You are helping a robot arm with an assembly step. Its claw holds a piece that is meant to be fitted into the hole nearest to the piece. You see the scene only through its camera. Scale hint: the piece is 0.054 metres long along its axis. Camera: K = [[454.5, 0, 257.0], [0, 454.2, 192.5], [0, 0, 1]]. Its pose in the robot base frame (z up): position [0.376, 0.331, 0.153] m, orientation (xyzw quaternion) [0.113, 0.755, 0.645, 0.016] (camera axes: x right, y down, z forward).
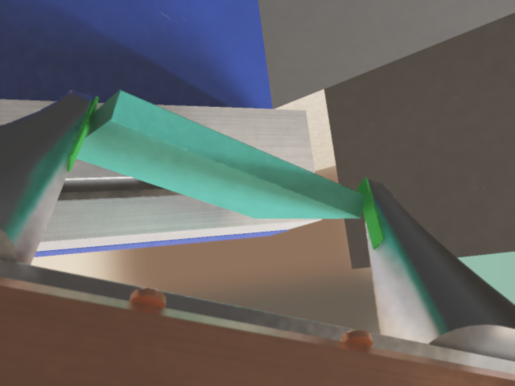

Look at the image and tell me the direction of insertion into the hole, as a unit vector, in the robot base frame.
[0.57, 0.82, 0.00]
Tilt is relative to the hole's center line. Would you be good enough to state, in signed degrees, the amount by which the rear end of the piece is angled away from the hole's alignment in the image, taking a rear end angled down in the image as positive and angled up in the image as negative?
+7.9°
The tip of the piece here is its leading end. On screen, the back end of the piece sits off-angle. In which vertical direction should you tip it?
Up
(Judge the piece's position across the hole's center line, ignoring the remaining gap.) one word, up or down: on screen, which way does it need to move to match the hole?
up
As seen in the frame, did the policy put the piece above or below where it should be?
Below
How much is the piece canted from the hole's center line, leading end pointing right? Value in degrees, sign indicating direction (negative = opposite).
-9.0
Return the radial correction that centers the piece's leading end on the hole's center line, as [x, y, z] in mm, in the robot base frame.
[1.7, -1.2, -1.8]
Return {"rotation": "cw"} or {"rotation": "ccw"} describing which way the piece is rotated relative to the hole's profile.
{"rotation": "cw"}
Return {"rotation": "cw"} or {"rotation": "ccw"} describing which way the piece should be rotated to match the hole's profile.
{"rotation": "ccw"}
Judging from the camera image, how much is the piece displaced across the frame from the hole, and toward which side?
2.3 mm toward the right
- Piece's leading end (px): (172, 180)
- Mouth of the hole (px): (156, 186)
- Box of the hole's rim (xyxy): [50, 174, 245, 200]
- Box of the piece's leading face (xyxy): [62, 133, 259, 218]
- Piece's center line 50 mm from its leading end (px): (251, 165)
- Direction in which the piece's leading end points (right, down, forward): [-0.53, 0.05, 0.85]
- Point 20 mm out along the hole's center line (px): (168, 173)
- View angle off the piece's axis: 22.0°
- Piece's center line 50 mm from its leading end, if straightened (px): (222, 131)
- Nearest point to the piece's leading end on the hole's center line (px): (165, 175)
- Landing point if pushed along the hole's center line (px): (162, 190)
